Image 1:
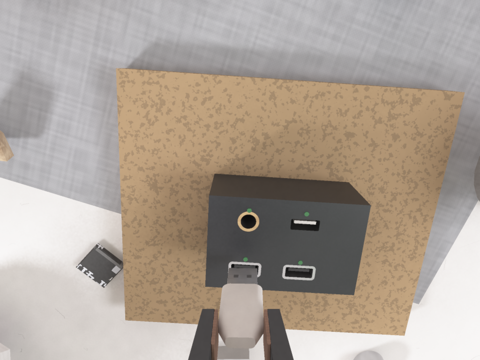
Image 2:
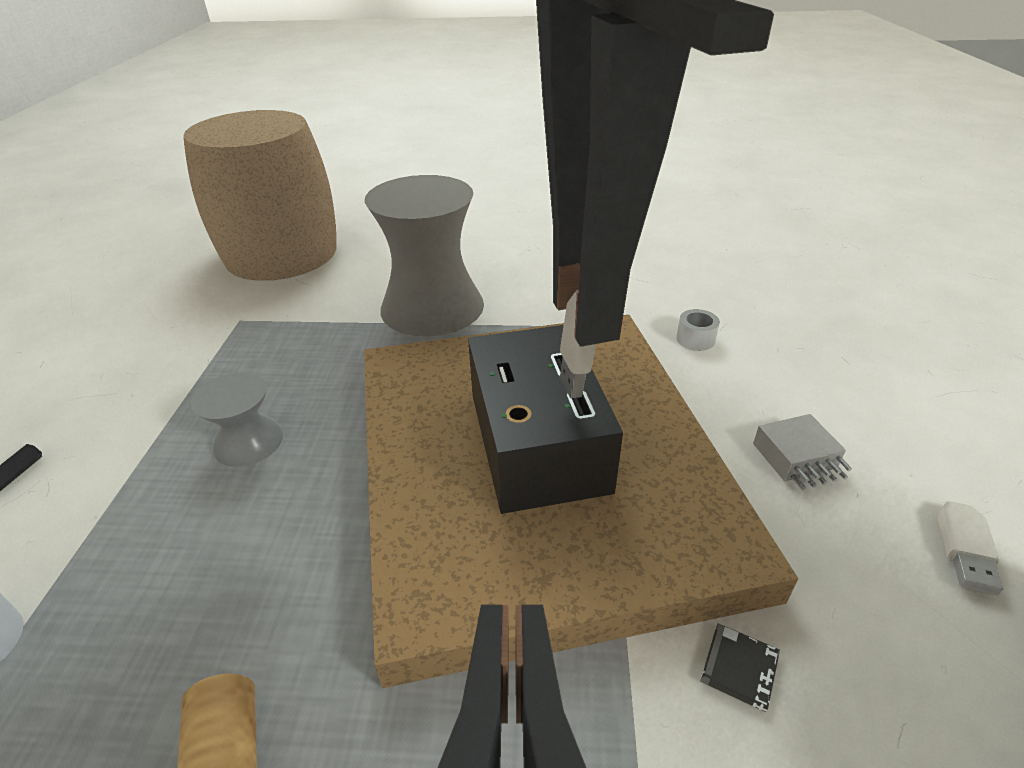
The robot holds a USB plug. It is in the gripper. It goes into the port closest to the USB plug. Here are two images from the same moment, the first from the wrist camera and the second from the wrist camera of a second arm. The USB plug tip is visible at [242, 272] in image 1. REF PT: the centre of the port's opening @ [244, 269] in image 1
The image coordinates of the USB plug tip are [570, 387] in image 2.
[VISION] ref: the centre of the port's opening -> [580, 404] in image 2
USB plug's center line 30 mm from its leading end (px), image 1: [240, 325]
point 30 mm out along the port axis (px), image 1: [245, 312]
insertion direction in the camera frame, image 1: [0.00, -0.30, 0.95]
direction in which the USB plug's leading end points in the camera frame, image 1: [0.03, -0.38, 0.92]
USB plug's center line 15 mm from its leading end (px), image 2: [576, 354]
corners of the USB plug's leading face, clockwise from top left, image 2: [559, 377], [570, 376], [582, 397], [570, 398]
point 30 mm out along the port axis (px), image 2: [585, 338]
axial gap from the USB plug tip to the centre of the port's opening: 10.1 mm
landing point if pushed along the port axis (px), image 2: [569, 408]
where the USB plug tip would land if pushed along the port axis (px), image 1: [242, 260]
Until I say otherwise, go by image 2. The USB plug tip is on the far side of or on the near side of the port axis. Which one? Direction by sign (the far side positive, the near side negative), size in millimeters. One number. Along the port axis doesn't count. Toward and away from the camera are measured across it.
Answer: -2.6
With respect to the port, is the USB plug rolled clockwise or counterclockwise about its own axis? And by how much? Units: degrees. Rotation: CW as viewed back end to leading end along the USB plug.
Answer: counterclockwise, 3.8 degrees
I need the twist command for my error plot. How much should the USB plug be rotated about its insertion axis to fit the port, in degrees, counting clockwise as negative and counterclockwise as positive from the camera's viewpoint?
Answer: -3.8°
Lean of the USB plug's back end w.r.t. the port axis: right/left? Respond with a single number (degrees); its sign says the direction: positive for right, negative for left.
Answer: 5.1
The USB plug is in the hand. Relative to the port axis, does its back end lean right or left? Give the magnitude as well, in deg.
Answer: right, 5.1 degrees
